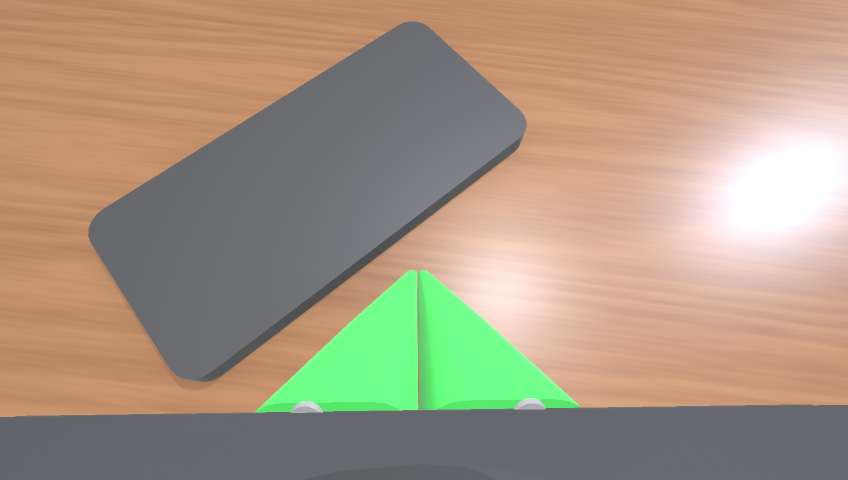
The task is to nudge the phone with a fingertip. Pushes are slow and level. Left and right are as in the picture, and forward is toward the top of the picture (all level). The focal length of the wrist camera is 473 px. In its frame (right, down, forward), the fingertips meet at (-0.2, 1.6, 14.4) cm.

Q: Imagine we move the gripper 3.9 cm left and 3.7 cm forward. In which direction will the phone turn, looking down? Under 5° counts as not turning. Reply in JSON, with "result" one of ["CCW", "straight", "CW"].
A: {"result": "CW"}
